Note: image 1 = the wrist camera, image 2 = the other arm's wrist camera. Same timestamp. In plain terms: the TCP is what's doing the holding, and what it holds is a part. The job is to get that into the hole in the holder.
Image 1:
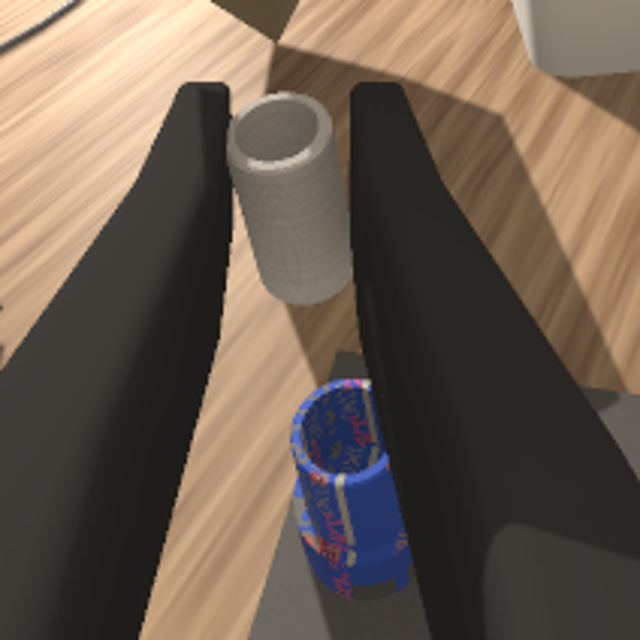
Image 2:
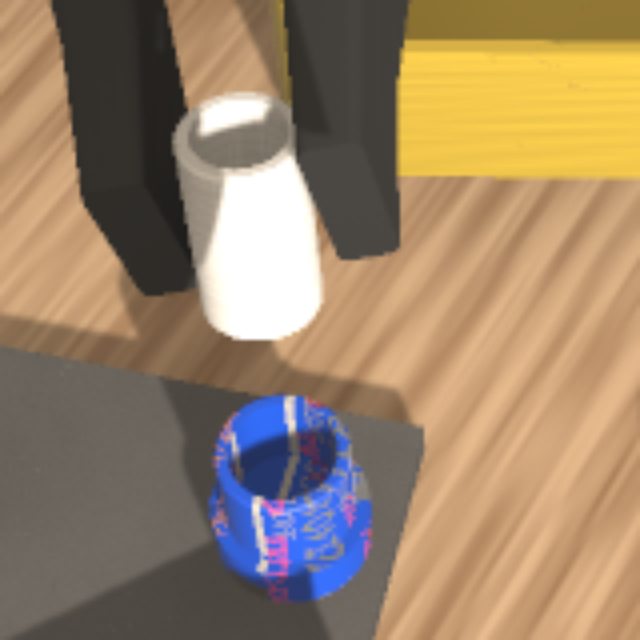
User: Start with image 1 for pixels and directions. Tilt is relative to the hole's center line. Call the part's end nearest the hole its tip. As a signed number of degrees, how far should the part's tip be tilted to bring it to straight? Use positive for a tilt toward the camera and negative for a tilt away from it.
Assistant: +8°

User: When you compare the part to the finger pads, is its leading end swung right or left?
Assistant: right

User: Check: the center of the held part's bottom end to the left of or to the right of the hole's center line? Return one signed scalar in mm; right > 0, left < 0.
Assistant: -0.4

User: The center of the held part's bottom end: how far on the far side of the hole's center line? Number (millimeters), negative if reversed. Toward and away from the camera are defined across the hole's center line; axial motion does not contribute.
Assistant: -0.7
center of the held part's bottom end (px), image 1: (307, 259)
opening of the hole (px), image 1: (346, 428)
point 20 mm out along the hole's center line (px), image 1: (326, 333)
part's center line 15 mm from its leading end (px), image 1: (290, 185)
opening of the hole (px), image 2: (282, 451)
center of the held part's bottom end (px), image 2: (261, 295)
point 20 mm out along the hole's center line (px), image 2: (270, 369)
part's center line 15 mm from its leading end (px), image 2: (248, 202)
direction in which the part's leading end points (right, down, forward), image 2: [0.04, 0.65, 0.76]
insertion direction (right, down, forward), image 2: [0.02, 0.53, 0.85]
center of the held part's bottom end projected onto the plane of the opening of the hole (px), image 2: (284, 446)
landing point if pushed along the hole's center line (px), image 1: (345, 432)
